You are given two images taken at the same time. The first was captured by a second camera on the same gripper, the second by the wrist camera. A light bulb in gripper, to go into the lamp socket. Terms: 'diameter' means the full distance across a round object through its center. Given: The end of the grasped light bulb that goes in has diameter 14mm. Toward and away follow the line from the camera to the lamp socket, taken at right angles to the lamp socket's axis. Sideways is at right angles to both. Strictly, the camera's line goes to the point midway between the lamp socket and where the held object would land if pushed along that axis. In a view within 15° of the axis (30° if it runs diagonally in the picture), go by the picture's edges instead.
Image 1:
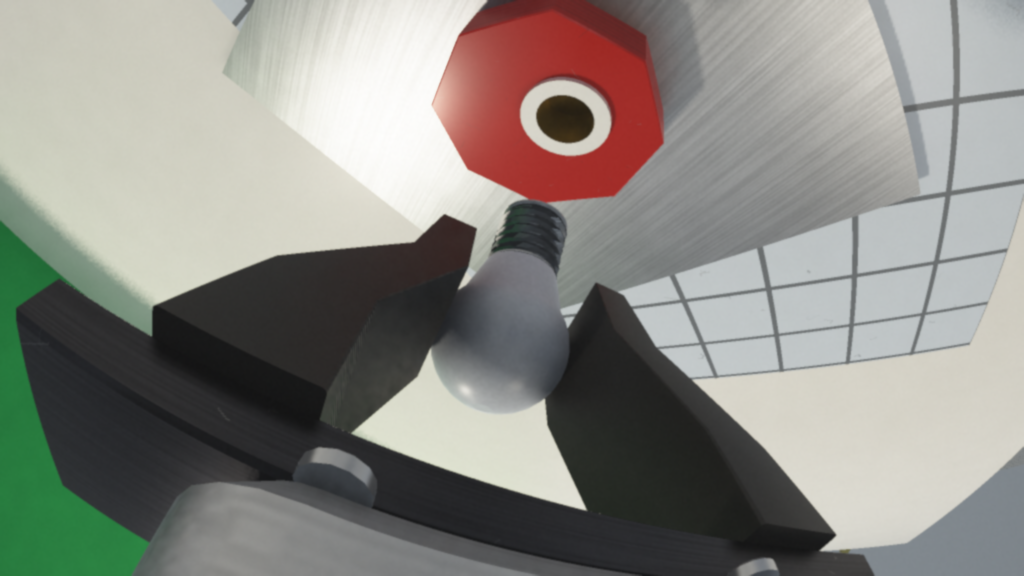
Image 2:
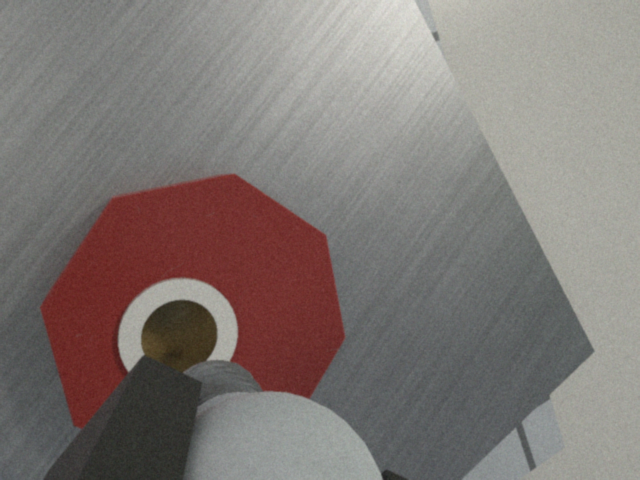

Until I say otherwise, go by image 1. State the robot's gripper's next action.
It's lined up and straight, so push it straight in.

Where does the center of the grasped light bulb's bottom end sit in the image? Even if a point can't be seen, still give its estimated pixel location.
(535, 221)

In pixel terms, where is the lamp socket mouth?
(565, 119)

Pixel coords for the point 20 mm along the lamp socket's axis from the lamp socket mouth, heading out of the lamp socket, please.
(551, 167)

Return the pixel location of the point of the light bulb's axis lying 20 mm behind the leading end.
(512, 301)

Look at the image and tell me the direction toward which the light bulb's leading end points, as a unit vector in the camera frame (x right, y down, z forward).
[0.24, -0.80, 0.55]

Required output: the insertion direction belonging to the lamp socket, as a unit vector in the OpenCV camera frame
[0.24, -0.80, 0.55]

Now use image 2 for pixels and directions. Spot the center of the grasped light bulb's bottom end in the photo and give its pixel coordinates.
(212, 404)

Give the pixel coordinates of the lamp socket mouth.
(180, 336)

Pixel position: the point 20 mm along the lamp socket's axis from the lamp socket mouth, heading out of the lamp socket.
(193, 367)

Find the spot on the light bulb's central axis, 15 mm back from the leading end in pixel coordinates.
(233, 452)

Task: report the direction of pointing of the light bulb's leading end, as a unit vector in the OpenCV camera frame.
[-0.35, -0.09, 0.93]

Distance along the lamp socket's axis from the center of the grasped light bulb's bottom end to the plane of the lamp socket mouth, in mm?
37 mm

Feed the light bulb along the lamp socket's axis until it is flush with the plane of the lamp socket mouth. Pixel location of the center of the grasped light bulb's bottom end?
(181, 336)

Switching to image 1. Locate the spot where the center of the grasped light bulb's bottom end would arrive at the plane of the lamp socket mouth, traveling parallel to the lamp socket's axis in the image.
(564, 120)

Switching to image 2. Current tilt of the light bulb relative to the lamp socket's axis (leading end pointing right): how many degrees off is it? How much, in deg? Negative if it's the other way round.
0

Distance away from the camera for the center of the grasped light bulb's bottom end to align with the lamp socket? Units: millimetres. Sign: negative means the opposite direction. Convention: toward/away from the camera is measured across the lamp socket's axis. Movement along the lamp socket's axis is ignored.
0
